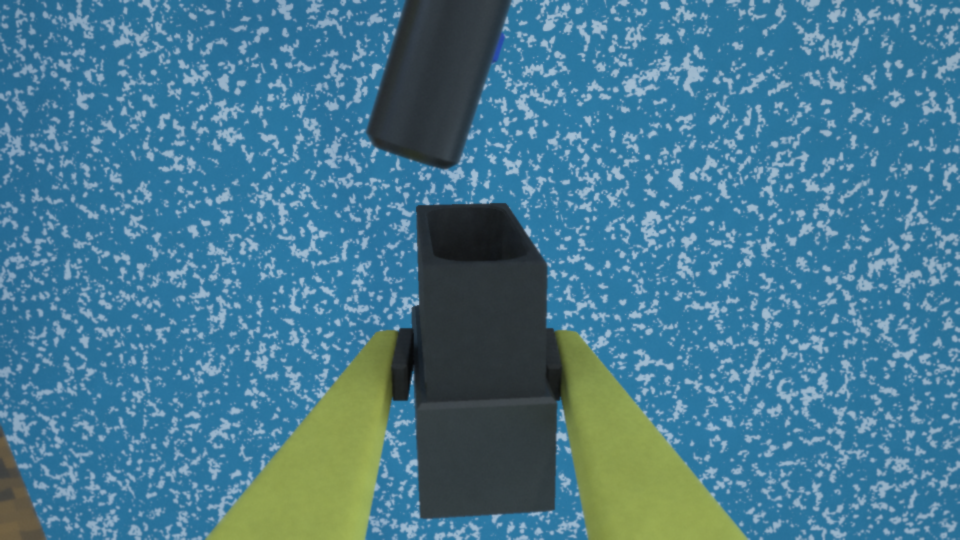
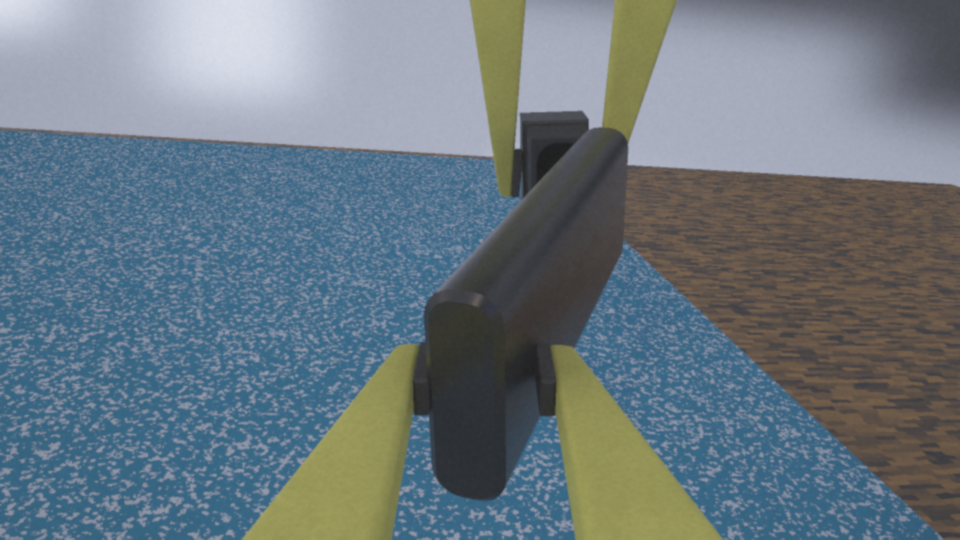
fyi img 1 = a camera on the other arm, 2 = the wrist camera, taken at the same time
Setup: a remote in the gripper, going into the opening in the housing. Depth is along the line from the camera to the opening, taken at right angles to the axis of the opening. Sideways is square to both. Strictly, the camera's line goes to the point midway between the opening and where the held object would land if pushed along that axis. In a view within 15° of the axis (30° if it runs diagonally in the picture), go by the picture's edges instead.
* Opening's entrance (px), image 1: (472, 229)
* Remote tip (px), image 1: (409, 150)
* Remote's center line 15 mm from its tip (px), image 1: (440, 51)
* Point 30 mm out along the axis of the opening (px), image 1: (470, 37)
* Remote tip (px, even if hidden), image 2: (602, 196)
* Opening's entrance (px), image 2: (561, 210)
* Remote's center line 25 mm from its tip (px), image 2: (581, 227)
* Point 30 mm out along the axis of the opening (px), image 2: (571, 242)
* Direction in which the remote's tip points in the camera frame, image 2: [0.34, -0.38, 0.86]
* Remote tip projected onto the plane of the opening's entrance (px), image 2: (595, 183)
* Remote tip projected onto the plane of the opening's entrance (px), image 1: (412, 242)
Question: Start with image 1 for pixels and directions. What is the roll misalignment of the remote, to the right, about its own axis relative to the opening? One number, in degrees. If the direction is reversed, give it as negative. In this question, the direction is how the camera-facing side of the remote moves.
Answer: -1
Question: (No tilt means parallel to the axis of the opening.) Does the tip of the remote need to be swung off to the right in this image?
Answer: Yes.
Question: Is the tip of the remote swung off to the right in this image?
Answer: No.
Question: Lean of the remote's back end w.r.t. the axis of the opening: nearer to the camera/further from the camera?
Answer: Further
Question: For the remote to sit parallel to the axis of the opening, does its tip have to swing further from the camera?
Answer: Yes
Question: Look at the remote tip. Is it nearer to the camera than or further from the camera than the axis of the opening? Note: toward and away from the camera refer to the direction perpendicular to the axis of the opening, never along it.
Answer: Nearer
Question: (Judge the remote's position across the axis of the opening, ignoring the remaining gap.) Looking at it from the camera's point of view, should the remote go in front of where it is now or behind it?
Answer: behind
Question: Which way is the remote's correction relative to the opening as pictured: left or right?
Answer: Right
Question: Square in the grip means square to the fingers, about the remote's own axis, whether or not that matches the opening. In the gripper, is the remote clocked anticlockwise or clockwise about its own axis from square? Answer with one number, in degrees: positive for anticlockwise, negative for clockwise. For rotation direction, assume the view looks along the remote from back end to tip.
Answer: 1
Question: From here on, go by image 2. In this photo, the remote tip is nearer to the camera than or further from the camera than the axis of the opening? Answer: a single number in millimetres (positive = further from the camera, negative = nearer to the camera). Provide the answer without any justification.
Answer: -3
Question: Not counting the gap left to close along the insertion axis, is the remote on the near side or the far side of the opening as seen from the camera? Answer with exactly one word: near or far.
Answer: near
